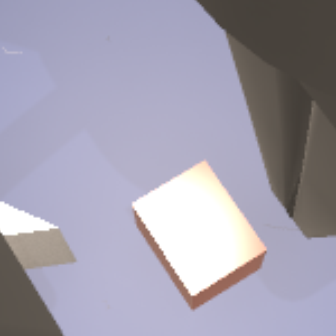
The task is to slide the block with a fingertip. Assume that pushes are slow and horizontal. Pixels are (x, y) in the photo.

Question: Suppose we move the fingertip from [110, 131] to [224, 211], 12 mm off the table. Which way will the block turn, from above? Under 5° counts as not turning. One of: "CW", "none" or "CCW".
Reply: CW
